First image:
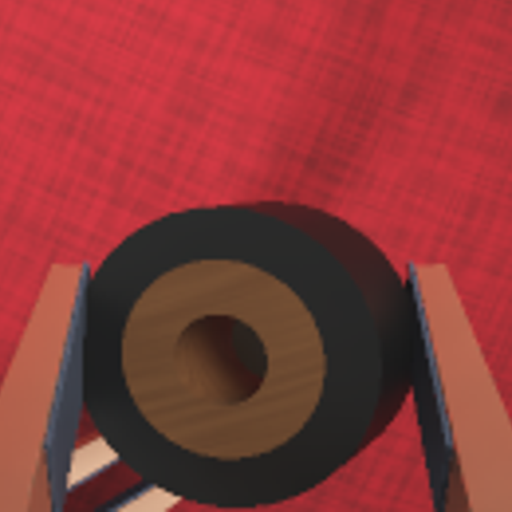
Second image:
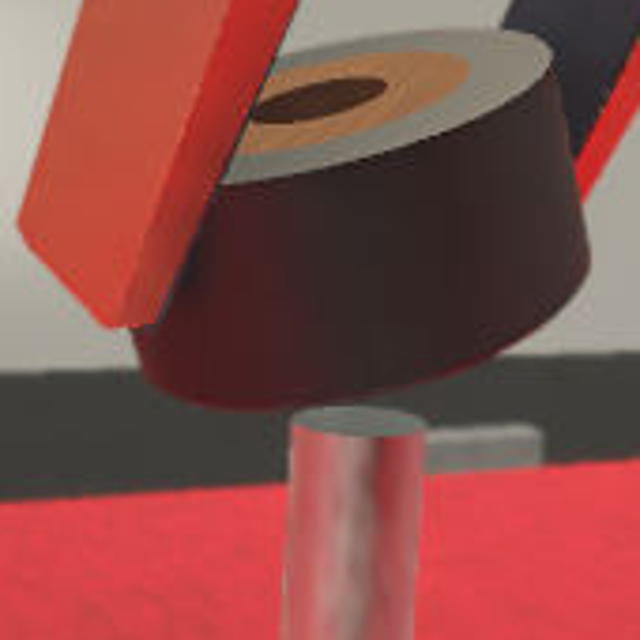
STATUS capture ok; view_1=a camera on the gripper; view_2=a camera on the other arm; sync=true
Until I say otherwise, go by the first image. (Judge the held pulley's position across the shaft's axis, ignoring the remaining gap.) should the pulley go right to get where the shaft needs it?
no
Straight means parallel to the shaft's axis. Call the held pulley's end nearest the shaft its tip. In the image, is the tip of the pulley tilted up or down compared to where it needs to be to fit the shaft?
down
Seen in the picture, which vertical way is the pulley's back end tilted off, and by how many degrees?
Up, 4°
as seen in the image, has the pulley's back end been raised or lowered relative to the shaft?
it's been raised.
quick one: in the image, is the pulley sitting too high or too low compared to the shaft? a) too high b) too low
a
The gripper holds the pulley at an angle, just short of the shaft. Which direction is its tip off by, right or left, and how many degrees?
Right, 20 degrees
